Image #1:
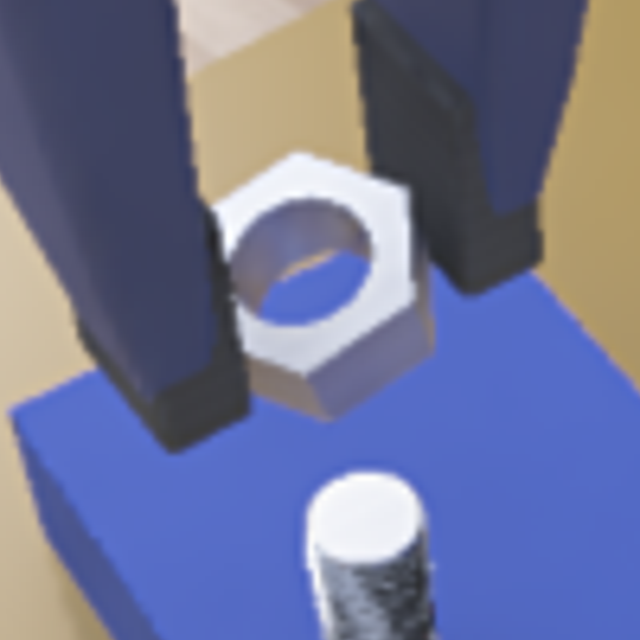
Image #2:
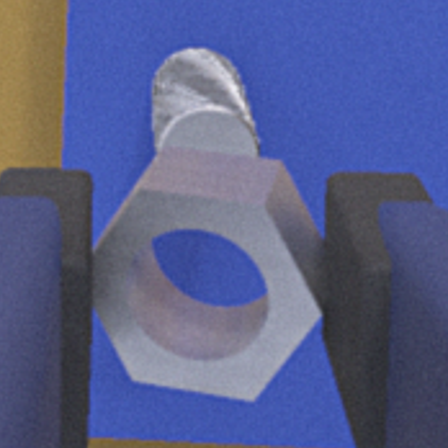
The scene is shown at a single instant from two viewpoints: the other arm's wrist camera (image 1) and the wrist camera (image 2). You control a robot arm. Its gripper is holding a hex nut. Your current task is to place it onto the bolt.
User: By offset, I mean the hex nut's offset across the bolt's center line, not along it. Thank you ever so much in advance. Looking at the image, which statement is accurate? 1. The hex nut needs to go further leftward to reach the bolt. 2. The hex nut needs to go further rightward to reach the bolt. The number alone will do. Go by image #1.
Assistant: 2
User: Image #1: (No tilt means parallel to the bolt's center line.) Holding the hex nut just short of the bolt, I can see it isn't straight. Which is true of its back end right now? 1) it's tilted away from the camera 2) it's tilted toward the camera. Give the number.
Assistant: 2
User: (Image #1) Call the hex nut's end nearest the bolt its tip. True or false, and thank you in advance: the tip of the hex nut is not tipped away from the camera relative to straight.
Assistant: False
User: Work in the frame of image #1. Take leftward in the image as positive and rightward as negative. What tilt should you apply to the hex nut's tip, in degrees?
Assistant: 10°
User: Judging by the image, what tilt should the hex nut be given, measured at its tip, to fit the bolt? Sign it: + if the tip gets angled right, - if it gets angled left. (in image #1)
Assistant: -10°
